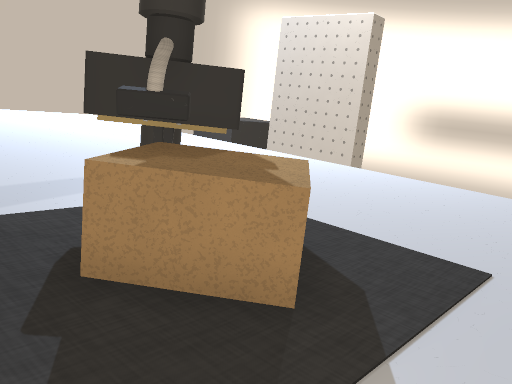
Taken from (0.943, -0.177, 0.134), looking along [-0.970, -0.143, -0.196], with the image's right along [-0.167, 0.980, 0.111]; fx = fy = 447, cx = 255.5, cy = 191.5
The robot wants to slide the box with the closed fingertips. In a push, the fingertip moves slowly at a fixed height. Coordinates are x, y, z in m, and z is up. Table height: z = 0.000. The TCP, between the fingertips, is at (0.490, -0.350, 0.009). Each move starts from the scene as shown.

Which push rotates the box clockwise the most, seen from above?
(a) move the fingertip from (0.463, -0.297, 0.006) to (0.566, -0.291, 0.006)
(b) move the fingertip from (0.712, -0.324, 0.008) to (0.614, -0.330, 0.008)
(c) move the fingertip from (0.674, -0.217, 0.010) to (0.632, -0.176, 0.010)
(b)
